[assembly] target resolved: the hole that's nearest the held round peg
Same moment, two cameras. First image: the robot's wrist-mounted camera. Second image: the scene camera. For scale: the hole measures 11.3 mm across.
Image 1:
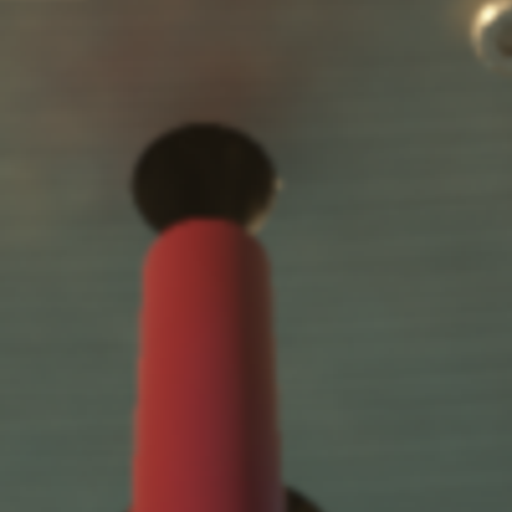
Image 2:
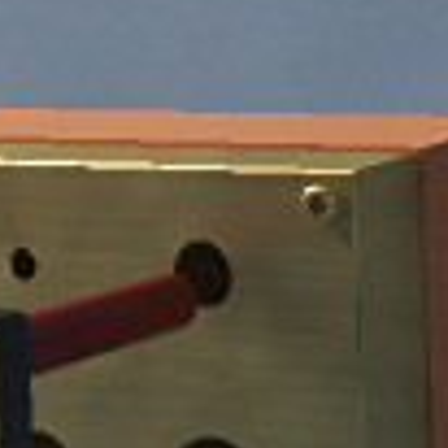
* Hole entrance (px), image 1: (204, 186)
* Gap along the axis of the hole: 8.7 mm
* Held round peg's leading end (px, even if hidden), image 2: (174, 300)
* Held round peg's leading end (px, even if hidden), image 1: (207, 269)

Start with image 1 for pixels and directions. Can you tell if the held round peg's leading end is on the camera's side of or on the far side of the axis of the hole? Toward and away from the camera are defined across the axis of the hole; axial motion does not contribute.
Far side

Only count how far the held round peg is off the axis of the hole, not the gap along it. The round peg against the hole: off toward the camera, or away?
away
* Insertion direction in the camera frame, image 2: [0.52, -0.25, 0.82]
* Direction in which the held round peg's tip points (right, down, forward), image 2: [0.52, -0.25, 0.82]
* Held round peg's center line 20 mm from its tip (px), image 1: (207, 408)
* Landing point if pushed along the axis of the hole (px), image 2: (204, 291)

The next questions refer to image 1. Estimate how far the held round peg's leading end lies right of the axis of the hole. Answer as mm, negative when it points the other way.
+0.3
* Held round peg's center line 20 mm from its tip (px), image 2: (101, 323)
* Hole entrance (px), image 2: (202, 274)
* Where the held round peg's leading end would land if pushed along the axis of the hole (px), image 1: (207, 217)
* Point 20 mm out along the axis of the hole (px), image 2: (132, 295)

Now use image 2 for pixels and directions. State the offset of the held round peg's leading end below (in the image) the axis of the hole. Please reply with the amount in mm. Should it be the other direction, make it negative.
+2.7

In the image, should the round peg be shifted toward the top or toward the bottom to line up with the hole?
Toward the top
